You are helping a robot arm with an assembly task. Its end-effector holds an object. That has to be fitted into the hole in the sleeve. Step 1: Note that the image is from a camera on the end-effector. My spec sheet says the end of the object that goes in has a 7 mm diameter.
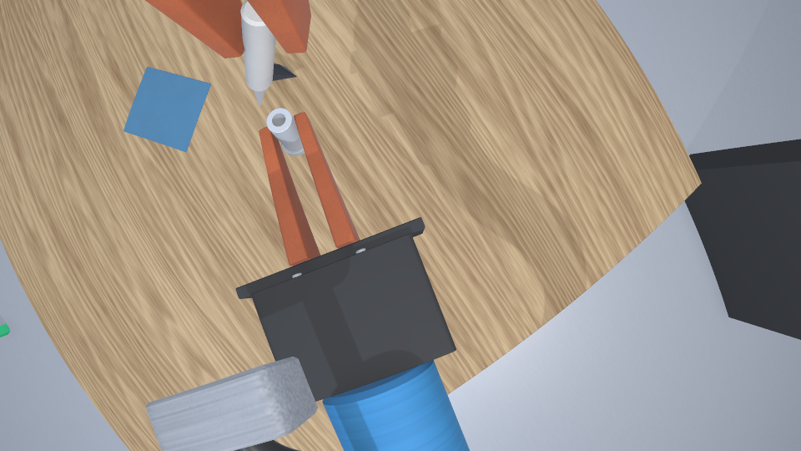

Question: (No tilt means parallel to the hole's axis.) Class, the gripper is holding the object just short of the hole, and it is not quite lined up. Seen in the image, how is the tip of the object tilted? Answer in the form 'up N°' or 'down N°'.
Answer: up 5°
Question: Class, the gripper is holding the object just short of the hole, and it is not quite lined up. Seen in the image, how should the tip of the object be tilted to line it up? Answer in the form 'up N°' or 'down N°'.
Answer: down 5°
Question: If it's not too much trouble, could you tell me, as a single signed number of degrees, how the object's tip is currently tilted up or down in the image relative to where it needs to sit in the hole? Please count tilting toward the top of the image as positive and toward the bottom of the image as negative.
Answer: +5°
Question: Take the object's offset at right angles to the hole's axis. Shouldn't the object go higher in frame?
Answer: No
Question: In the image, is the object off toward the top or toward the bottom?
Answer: Top
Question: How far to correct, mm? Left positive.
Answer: -4.4 mm
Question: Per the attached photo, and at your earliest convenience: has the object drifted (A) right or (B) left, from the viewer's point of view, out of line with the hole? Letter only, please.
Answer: B
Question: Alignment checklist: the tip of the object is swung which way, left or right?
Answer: left
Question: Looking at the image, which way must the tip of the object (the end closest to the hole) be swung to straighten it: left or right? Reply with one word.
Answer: right
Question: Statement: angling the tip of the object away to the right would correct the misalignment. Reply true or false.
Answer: true
